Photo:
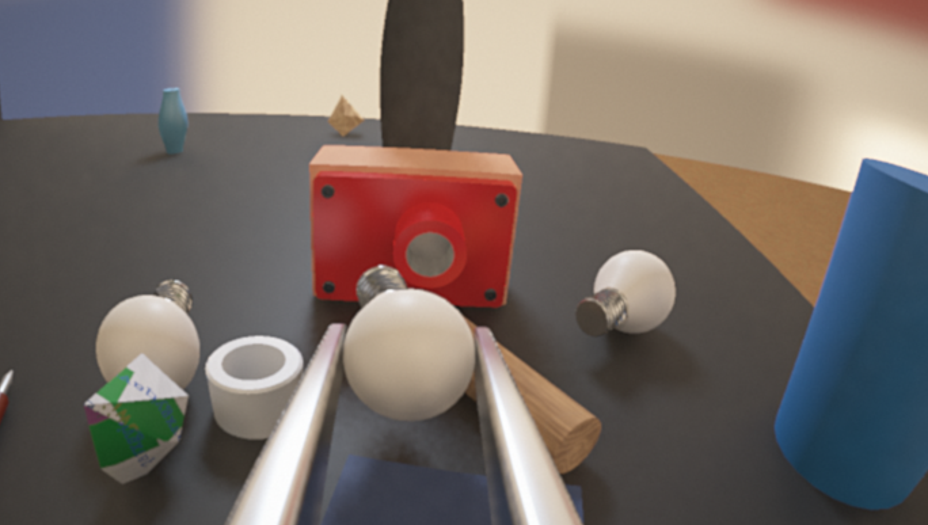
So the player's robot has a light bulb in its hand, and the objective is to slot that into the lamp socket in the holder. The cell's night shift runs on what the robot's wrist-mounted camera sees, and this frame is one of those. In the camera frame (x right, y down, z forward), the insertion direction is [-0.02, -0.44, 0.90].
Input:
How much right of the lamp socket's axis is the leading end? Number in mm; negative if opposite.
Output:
-15

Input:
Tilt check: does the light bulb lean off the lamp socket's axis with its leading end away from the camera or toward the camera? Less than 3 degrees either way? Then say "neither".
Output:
Toward

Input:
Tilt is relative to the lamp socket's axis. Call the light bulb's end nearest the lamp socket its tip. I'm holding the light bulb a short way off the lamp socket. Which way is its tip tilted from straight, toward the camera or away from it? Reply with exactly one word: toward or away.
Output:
toward

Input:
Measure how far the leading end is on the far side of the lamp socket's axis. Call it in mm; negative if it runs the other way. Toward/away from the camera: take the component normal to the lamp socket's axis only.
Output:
-1

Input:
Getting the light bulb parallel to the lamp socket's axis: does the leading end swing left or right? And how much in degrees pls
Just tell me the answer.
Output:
Right, 16 degrees

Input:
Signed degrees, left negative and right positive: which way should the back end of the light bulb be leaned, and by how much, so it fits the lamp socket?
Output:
-16°

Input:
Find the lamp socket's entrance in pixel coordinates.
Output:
(430, 255)

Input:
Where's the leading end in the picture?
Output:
(379, 286)

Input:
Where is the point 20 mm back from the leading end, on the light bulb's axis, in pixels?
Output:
(396, 326)

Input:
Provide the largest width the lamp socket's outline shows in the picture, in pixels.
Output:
48 px

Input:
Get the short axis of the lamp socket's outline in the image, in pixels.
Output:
43 px

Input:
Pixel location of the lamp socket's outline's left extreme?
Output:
(406, 253)

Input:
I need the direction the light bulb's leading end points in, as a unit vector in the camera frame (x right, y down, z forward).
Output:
[-0.29, -0.50, 0.82]

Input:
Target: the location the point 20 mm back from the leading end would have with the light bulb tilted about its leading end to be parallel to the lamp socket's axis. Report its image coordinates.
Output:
(374, 322)

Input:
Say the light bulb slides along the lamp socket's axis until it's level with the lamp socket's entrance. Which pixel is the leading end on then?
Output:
(384, 251)
